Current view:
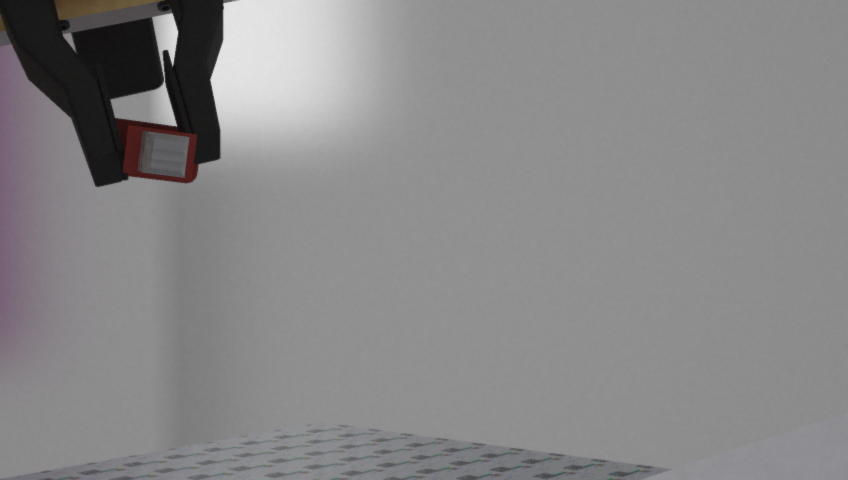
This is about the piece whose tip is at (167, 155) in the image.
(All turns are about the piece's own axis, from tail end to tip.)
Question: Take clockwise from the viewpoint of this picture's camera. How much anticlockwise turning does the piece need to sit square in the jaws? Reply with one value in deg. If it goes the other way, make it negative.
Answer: 20
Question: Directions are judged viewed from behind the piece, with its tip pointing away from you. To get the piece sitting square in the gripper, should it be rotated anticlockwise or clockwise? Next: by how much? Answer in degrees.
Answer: clockwise, 20 degrees
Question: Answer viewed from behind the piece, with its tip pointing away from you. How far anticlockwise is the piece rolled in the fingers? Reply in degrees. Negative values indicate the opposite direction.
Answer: 20
